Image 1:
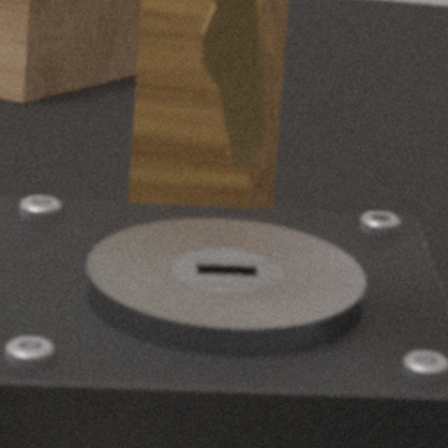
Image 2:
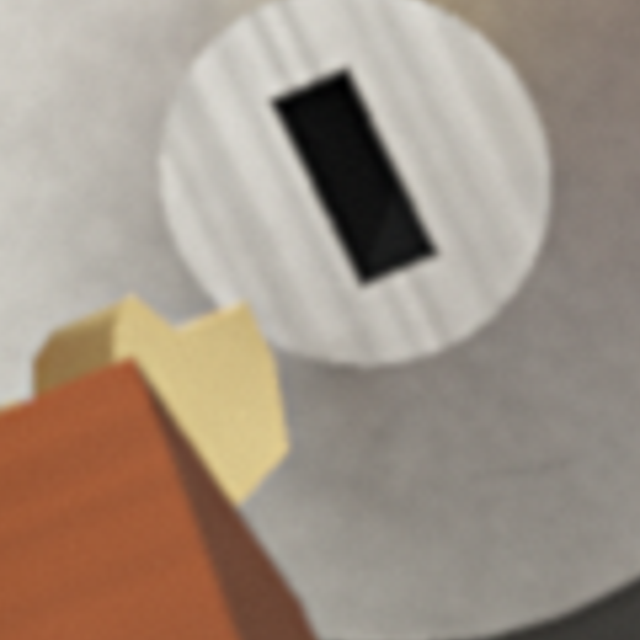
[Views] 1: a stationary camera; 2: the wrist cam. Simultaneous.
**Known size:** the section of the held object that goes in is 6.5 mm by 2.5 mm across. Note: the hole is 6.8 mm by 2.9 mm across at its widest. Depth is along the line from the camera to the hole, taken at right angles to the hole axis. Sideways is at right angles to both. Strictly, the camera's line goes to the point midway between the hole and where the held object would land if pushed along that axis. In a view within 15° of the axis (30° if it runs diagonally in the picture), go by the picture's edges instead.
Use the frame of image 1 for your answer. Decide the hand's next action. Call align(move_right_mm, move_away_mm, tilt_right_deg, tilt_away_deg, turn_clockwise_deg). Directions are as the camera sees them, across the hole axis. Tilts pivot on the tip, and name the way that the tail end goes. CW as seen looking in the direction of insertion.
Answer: align(-0.3, 2.6, 9, 0, 0)
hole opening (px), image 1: [226, 270]
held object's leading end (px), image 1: [238, 163]
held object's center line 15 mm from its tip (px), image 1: [228, 33]
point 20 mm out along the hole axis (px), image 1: [240, 103]
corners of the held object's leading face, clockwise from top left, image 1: [229, 160], [246, 158], [248, 166], [230, 167]
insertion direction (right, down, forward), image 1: [-0.09, 0.96, 0.25]
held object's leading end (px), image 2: [221, 345]
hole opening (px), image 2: [354, 176]
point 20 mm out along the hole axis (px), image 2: [274, 375]
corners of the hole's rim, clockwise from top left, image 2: [267, 98], [348, 64], [441, 254], [360, 288]
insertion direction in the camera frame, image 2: [0.20, -0.18, 0.96]
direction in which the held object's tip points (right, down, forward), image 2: [0.25, -0.04, 0.97]
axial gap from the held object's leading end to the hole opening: 0.014 m
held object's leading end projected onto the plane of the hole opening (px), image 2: [281, 210]
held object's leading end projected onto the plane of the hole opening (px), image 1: [228, 279]

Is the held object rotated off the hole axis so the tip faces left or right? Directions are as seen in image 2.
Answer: right

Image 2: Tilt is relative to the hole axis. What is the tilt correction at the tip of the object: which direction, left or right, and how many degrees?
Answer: Left, 6°
